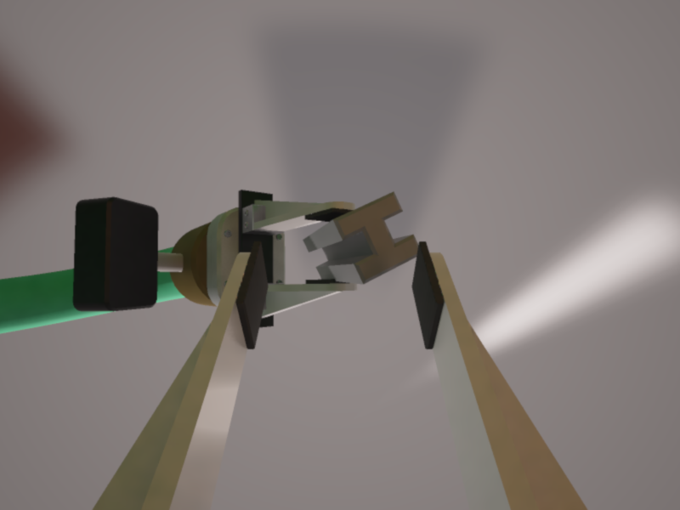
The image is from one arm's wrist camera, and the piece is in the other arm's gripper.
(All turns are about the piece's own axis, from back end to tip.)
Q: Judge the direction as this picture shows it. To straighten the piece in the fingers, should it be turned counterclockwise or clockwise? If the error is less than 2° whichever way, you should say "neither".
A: Clockwise
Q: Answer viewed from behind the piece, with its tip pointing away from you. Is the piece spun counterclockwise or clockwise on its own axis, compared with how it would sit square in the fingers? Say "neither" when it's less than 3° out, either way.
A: Clockwise
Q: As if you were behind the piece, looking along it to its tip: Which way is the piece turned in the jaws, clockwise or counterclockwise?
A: Clockwise
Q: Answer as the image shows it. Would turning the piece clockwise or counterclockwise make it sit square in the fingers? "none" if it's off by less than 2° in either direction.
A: Clockwise
